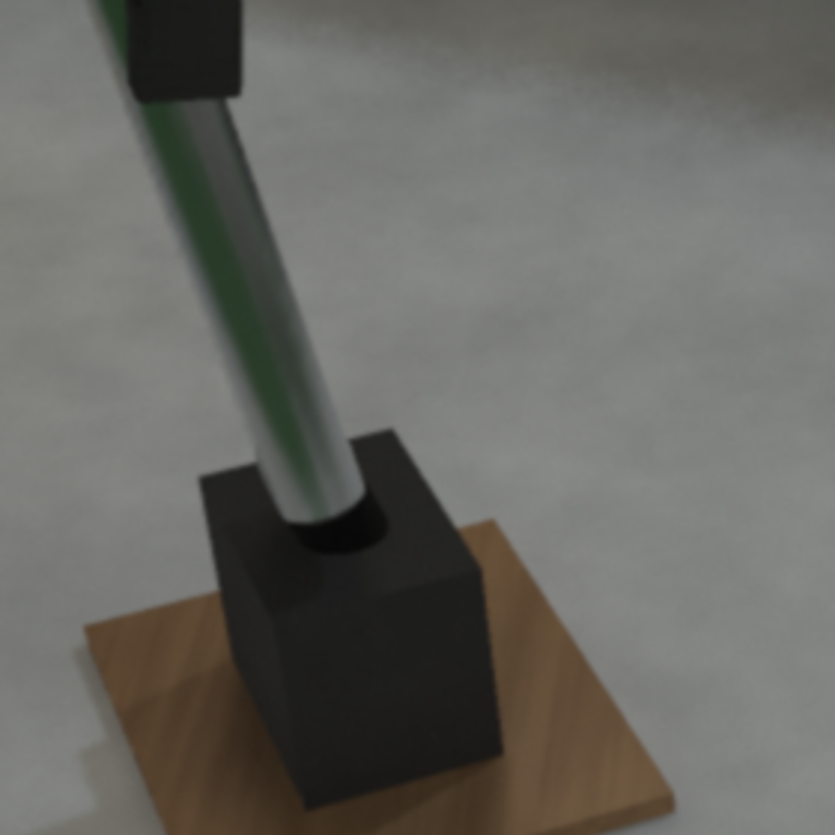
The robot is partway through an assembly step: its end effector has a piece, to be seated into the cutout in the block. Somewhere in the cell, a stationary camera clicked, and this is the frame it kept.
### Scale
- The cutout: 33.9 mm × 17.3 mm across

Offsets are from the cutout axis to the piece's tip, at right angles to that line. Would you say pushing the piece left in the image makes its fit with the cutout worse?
Yes
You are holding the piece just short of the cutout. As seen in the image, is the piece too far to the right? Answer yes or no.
No
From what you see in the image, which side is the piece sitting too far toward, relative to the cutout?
The left
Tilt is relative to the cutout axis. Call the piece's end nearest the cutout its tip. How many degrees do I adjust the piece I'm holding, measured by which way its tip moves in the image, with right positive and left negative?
-10°
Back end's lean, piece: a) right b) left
b
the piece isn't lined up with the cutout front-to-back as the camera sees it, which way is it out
forward, toward the camera
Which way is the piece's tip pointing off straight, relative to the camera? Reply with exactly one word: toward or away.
toward
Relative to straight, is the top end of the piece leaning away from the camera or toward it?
It leans 6 degrees away from the camera.
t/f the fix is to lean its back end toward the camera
true
